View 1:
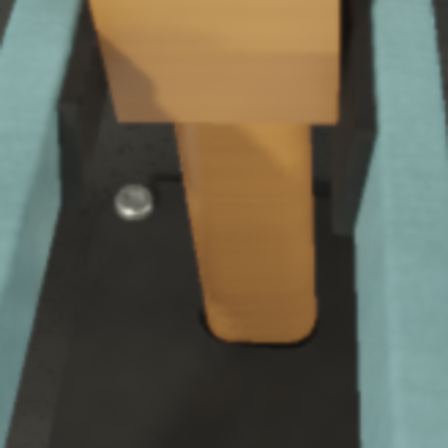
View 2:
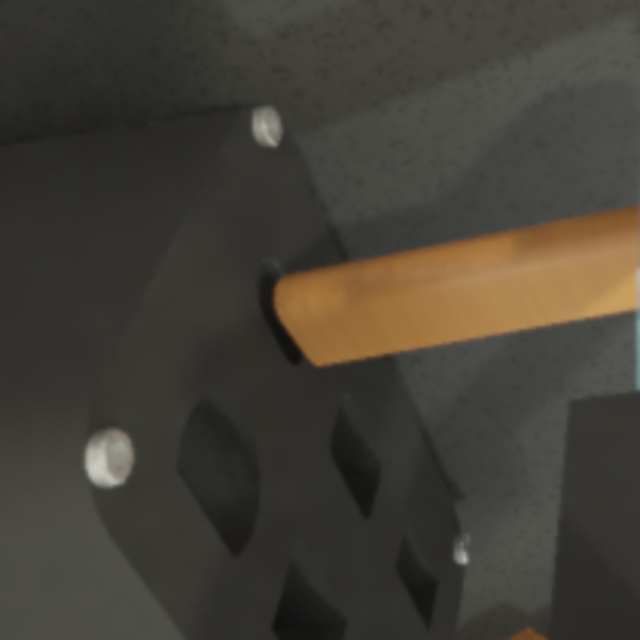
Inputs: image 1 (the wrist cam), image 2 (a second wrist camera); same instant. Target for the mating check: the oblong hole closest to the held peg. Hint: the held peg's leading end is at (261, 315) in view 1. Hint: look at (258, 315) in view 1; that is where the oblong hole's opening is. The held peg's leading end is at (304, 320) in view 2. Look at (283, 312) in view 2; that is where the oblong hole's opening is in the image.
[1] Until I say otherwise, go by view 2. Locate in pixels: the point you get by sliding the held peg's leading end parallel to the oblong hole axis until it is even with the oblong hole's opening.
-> (279, 324)
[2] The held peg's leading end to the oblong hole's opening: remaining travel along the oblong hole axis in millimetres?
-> 3.8 mm
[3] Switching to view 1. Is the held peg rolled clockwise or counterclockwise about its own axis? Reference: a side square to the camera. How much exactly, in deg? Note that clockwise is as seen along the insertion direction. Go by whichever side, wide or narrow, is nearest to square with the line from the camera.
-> clockwise, 8°
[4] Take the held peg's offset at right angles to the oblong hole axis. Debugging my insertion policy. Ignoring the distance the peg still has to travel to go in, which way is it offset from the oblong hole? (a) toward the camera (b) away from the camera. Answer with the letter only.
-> a
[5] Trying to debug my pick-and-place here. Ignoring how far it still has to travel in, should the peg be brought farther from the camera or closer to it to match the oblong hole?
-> Farther
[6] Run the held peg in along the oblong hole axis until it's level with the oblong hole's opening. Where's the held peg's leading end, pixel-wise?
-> (259, 330)
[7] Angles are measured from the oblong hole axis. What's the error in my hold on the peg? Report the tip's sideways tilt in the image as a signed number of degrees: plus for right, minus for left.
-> 7°
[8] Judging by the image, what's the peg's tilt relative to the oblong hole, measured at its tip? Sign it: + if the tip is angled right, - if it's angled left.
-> 7°
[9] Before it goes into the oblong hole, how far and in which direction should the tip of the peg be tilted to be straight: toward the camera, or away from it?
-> 7° toward the camera
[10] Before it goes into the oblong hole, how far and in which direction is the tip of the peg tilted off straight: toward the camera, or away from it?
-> 7° away from the camera
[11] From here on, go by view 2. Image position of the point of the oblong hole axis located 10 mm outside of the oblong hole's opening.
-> (350, 302)
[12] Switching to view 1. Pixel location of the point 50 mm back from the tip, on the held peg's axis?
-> (239, 94)
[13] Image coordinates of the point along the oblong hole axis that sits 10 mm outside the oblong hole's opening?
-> (265, 275)
